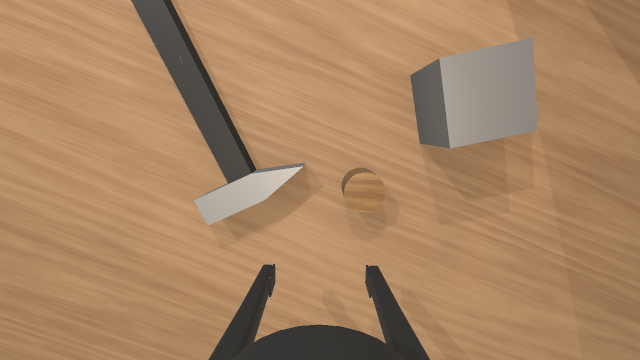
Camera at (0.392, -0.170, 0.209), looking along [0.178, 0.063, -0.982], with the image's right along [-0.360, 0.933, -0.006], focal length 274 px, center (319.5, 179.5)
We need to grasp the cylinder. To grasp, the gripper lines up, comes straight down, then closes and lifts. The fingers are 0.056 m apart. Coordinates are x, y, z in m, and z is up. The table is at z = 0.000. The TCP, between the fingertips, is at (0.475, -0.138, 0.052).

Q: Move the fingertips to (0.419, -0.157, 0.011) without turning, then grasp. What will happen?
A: A finger hits the cylinder on the way in.
